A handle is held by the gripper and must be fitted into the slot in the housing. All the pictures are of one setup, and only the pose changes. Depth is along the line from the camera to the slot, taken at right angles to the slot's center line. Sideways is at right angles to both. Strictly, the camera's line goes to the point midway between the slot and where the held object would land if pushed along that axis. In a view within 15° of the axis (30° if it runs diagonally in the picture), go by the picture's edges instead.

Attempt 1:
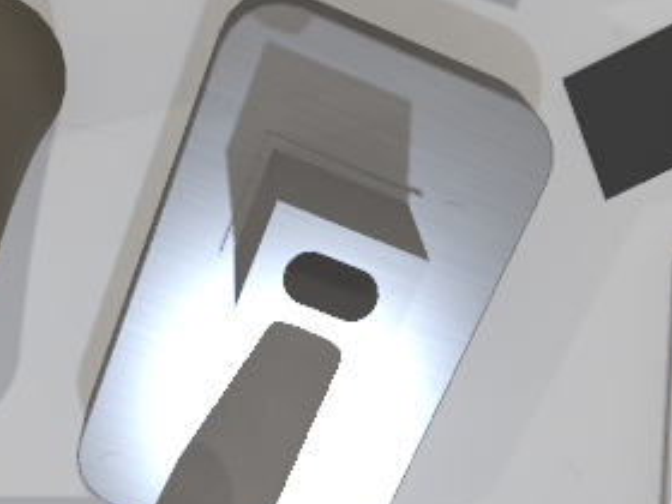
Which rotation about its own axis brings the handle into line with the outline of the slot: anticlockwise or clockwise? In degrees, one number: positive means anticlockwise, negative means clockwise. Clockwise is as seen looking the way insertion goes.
-1
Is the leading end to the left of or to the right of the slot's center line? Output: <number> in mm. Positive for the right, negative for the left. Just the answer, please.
-4.6
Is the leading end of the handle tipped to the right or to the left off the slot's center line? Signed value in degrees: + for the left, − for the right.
-9
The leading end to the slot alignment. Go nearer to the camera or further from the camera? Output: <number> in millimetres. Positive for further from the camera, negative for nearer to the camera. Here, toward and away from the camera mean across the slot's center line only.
2.6
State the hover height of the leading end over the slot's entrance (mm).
30.5

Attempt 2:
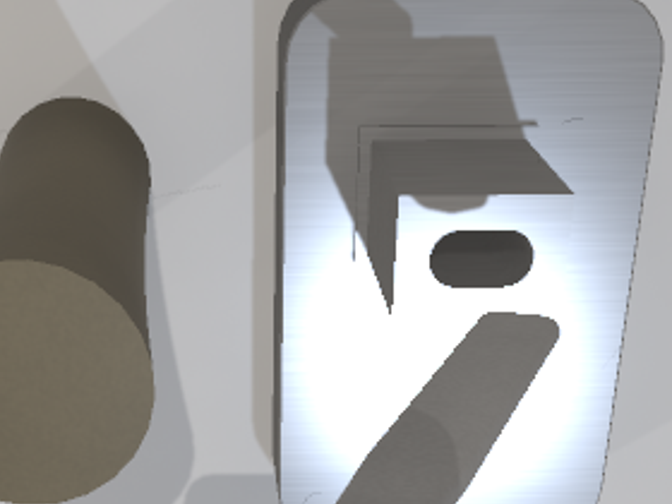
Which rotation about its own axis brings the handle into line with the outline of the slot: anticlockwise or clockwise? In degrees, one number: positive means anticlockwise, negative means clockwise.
0
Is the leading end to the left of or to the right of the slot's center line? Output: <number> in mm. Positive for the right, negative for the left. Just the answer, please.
0.5
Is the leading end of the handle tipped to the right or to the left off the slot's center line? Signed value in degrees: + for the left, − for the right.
-15
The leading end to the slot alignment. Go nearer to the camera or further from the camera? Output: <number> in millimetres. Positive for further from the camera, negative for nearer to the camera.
-2.3
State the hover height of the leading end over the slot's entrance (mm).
24.0
